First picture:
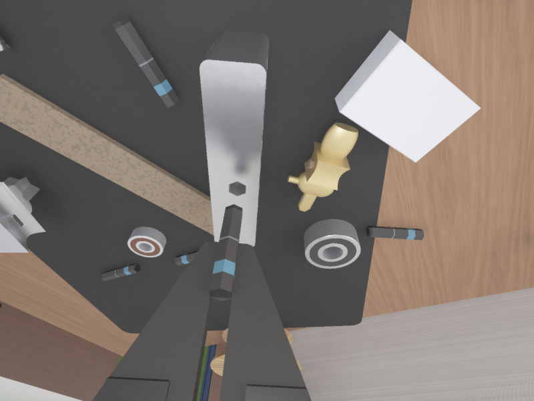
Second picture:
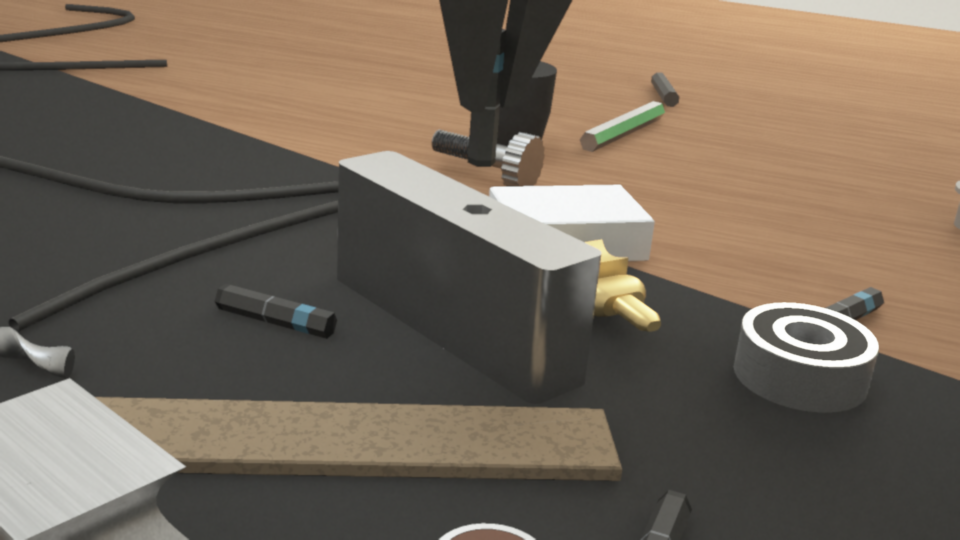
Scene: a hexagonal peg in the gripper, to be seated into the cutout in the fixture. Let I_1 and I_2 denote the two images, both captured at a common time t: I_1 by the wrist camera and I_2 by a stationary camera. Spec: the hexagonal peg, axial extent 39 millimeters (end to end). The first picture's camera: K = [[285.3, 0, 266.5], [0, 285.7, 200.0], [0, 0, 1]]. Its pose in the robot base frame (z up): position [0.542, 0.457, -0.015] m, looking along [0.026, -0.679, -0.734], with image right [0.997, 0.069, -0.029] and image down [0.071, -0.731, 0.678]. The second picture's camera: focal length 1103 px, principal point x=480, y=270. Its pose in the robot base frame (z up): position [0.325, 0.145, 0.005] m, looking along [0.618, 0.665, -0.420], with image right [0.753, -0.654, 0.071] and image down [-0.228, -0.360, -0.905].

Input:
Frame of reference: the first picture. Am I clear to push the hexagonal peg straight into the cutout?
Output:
Yes. It's lined up and straight, so push it straight in.
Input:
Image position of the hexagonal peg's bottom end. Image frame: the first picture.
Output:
x=234, y=211
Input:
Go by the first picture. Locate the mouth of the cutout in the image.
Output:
x=237, y=188
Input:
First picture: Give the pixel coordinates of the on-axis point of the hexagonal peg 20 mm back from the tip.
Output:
x=228, y=248
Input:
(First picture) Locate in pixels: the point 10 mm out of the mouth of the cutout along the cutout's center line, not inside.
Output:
x=234, y=203
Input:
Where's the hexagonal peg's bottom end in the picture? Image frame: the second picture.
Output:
x=481, y=162
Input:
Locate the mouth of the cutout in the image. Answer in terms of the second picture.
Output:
x=477, y=209
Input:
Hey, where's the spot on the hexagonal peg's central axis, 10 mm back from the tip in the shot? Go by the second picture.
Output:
x=483, y=129
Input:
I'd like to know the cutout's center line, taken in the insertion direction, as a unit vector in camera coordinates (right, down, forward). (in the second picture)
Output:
[-0.07, 0.90, 0.42]
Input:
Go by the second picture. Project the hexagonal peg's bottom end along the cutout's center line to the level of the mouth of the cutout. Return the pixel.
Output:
x=477, y=209
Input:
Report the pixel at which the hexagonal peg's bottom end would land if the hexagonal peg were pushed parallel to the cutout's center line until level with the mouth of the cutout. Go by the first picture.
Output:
x=237, y=188
